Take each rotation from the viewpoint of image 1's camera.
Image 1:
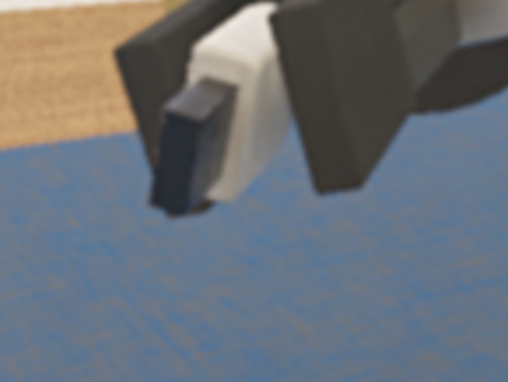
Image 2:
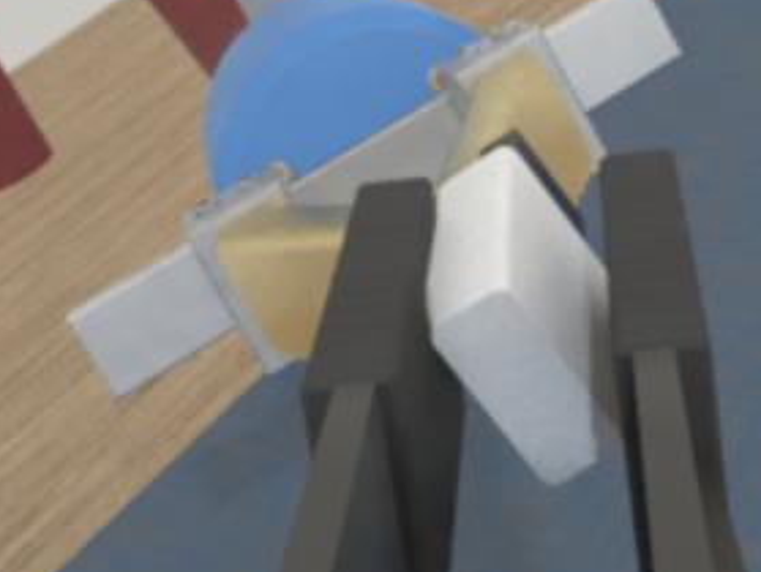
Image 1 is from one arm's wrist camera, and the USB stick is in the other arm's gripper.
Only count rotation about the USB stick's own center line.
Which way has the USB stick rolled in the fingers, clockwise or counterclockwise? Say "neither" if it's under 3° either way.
Clockwise
